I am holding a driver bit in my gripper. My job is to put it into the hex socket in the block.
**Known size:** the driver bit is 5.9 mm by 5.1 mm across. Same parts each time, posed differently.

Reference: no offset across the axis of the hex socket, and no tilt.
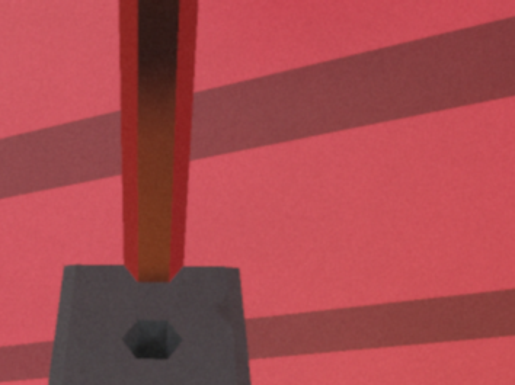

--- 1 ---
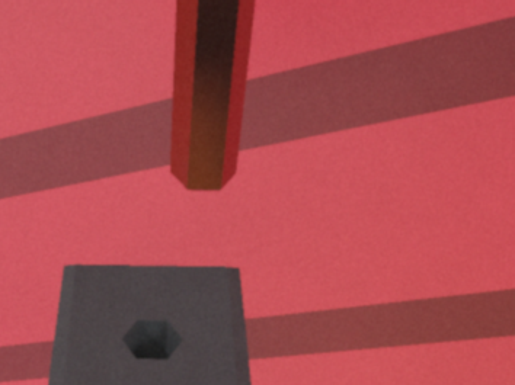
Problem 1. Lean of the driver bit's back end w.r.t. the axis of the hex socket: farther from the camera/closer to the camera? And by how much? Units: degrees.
0 degrees

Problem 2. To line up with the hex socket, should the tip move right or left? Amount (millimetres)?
4.2 mm left

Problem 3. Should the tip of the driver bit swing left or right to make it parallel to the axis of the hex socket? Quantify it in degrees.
0 degrees

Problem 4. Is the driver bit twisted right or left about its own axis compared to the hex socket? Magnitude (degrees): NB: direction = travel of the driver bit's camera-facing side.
0 degrees

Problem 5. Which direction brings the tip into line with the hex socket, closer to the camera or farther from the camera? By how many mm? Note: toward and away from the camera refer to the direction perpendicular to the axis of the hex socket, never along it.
1.1 mm closer

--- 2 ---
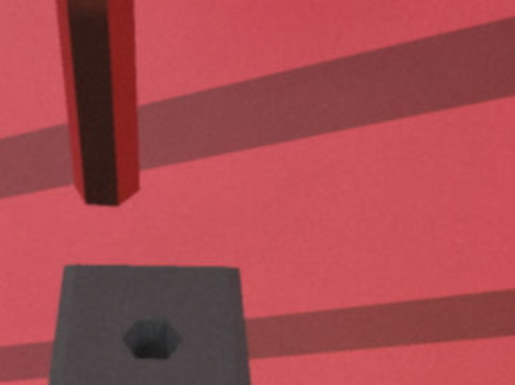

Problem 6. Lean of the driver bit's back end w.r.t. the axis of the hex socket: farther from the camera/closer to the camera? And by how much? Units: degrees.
1 degree farther

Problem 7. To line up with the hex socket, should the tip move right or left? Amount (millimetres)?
4.2 mm right

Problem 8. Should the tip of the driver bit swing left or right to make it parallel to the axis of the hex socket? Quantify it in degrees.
2 degrees left

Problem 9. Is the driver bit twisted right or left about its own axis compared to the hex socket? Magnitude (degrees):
7 degrees left

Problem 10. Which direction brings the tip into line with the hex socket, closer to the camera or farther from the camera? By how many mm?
0.2 mm farther

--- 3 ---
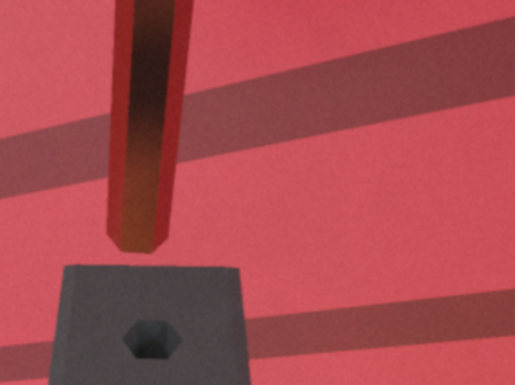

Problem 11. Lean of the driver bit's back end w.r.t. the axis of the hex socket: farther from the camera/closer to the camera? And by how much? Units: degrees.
2 degrees farther

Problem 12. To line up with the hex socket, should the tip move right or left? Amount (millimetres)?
1.6 mm right

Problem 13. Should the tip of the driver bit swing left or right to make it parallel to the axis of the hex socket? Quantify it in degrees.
3 degrees right

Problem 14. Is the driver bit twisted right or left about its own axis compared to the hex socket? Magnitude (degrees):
1 degree left

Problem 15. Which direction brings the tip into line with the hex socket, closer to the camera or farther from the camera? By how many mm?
0.1 mm closer

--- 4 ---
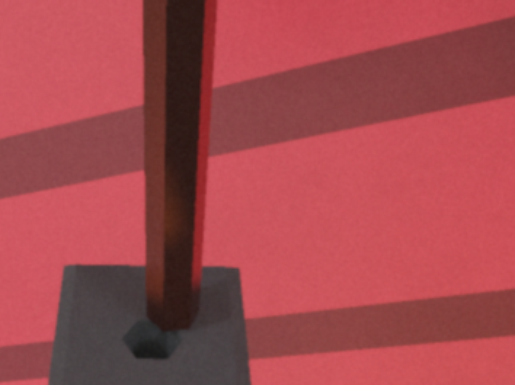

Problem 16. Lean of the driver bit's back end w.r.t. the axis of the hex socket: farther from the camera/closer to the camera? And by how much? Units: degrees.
0 degrees

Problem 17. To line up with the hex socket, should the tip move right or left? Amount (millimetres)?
2.1 mm left

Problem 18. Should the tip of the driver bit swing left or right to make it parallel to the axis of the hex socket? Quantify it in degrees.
1 degree left

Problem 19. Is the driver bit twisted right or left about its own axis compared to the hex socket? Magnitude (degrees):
8 degrees right

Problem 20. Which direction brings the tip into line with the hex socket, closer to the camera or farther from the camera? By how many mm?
3.4 mm closer

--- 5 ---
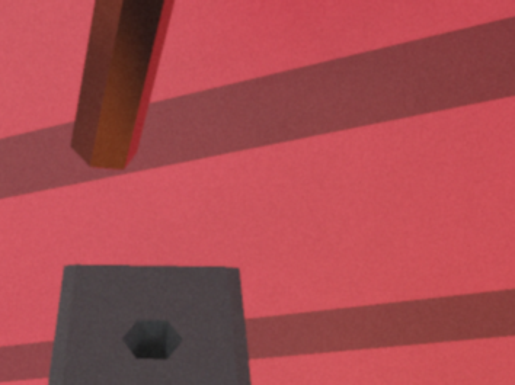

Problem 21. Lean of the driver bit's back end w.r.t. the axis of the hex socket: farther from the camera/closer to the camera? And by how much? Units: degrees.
4 degrees closer

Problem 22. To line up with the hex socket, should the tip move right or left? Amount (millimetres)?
4.5 mm right

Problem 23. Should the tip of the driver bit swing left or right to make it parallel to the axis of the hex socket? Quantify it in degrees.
12 degrees right

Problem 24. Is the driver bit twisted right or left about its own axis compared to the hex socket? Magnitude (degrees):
9 degrees right

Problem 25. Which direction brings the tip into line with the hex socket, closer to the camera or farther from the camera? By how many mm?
1.0 mm closer

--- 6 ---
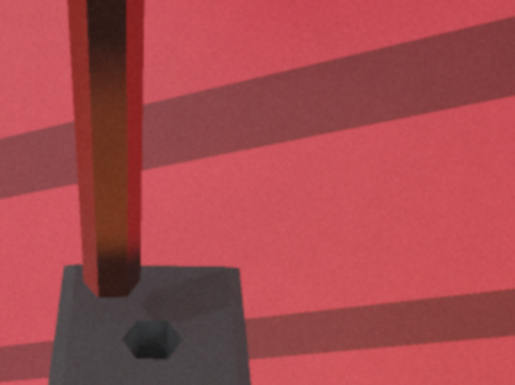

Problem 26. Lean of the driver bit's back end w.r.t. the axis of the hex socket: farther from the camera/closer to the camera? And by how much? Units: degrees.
0 degrees

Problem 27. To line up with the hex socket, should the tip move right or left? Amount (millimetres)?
4.2 mm right

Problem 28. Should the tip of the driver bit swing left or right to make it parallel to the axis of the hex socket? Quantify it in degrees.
1 degree right

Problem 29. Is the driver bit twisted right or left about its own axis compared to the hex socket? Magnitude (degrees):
4 degrees right

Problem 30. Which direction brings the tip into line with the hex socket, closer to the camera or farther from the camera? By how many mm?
2.5 mm closer
